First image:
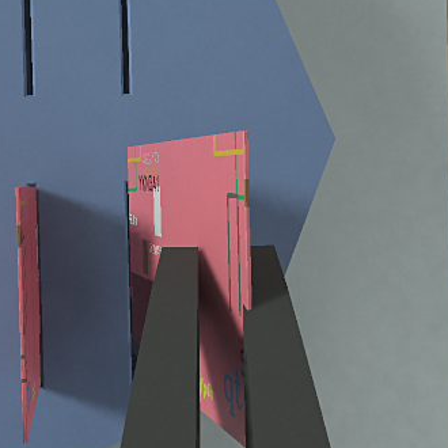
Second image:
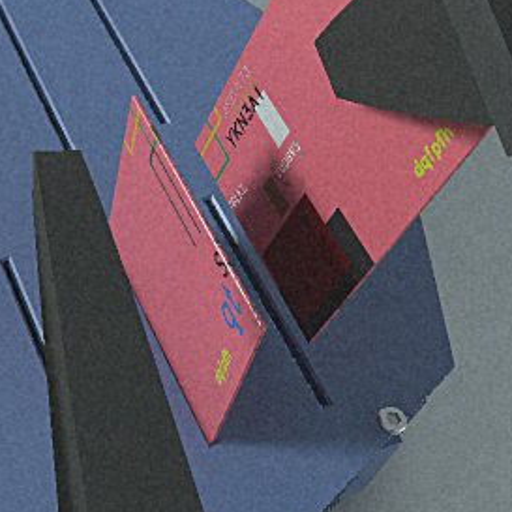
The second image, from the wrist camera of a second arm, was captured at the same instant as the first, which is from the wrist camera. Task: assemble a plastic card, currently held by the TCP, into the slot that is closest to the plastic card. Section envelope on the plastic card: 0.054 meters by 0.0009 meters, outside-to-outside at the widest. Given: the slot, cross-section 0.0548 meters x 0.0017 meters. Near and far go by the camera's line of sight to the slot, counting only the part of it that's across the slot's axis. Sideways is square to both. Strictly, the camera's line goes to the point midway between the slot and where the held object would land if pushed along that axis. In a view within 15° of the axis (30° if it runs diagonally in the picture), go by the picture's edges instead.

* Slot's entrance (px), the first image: (132, 282)
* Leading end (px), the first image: (131, 249)
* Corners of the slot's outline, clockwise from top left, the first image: (126, 185), (132, 184), (138, 379), (132, 380)
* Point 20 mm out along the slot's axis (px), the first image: (136, 291)
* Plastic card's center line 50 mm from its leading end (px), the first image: (186, 269)
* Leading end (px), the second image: (249, 237)
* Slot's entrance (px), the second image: (263, 294)
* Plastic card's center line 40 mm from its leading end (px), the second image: (321, 127)
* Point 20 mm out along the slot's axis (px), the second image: (282, 249)
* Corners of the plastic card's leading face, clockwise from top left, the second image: (196, 149), (200, 148), (308, 337), (304, 338)
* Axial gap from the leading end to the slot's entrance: 9.9 mm
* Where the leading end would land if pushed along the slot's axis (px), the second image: (240, 259)
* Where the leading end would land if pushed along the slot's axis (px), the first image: (129, 247)
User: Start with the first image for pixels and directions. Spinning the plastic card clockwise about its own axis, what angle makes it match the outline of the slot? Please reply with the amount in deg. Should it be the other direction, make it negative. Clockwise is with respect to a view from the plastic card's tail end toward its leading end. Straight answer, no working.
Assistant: 0
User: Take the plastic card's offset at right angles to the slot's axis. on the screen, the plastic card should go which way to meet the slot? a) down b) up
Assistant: a
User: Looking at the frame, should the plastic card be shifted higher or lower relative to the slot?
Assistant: Lower
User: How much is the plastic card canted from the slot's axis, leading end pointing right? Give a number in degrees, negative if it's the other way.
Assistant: -10
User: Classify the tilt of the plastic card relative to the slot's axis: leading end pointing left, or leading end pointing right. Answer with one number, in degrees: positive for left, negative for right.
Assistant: 10
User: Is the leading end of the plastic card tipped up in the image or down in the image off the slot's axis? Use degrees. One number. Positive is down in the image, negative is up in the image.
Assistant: -1
